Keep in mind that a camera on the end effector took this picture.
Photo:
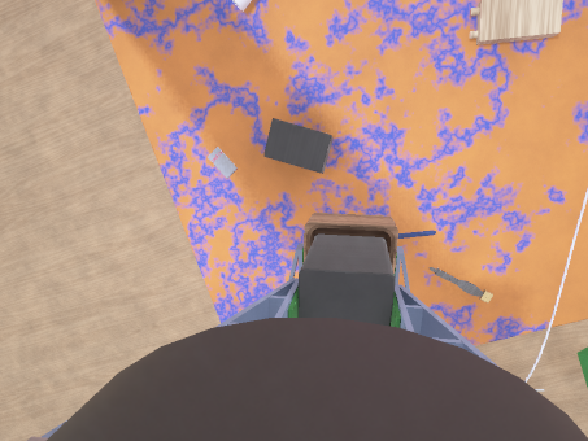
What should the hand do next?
It's lined up and straight, so slide it straight in.
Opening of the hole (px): (348, 268)
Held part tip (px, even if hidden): (347, 269)
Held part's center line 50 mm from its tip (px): (344, 307)
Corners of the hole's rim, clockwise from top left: (310, 227), (392, 232), (384, 307), (308, 302)
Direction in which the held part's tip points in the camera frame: [0.12, -0.35, 0.93]
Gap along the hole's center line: 0 mm
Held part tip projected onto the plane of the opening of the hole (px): (347, 269)
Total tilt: 0.6°
